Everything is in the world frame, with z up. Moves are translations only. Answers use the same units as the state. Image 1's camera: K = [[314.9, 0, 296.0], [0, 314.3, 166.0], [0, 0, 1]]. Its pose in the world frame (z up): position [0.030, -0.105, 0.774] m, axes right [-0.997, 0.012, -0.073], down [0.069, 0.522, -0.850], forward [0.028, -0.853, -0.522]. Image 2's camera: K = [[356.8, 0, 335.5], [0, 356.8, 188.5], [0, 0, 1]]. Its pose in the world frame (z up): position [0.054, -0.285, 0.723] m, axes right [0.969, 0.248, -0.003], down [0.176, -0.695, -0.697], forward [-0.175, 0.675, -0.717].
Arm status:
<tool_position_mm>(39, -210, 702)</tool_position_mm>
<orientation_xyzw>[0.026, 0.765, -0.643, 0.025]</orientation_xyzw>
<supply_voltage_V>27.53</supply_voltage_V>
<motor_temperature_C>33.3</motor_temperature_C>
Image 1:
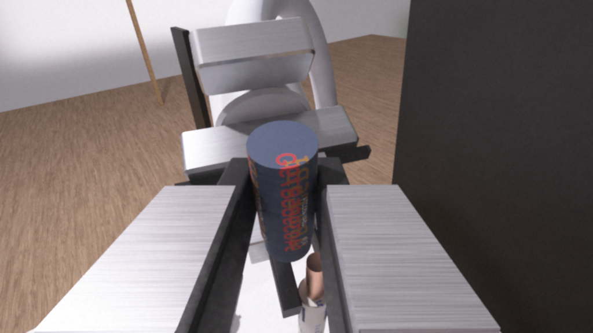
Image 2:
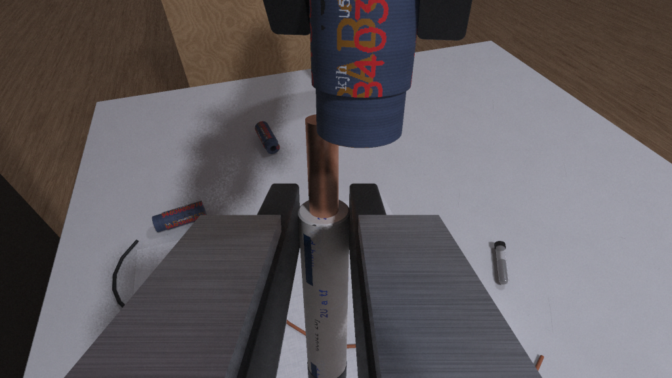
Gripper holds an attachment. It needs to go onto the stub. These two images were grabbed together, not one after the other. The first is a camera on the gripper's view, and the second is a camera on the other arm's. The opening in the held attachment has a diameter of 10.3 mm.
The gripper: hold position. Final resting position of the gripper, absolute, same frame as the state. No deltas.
(39, -210, 702)
